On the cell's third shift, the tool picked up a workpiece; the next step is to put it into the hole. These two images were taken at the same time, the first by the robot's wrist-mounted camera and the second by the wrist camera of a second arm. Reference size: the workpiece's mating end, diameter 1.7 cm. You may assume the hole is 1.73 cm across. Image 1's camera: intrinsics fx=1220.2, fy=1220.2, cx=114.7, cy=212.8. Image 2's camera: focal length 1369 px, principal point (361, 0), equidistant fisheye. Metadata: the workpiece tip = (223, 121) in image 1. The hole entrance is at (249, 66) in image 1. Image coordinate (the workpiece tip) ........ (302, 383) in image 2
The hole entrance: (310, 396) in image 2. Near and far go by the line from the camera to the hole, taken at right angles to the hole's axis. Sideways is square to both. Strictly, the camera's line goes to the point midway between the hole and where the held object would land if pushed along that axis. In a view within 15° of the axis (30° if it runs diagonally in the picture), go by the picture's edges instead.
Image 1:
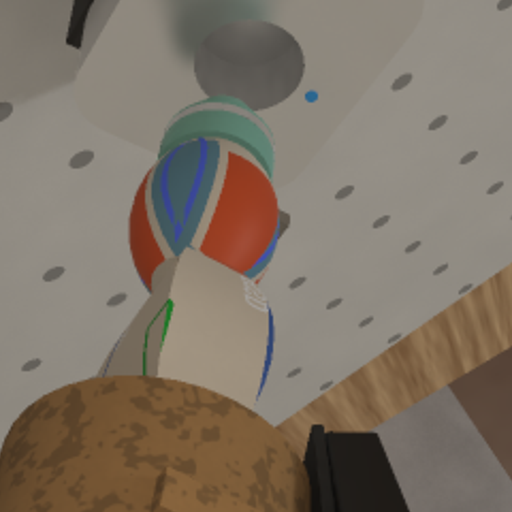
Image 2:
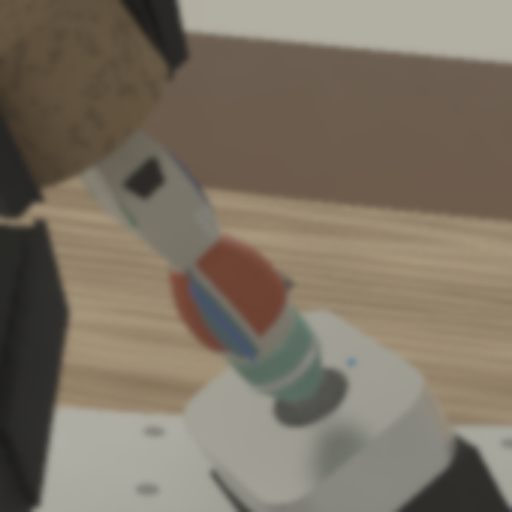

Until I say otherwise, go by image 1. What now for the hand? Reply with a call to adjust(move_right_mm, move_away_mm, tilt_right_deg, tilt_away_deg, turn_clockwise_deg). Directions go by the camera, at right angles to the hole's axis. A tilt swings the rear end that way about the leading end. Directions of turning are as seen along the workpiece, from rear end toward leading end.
adjust(3.9, -4.4, 5, 4, 0)
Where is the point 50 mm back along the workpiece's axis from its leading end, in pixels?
(182, 340)
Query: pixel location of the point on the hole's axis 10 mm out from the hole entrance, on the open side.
(249, 104)
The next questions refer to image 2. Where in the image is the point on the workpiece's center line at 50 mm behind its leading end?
(162, 214)
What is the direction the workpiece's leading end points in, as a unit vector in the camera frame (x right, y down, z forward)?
[0.49, 0.76, 0.43]
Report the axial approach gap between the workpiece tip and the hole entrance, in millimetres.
8.4 mm
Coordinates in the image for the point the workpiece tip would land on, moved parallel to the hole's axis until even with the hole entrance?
(320, 411)
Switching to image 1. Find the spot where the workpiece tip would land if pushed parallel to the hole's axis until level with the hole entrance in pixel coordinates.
(224, 89)
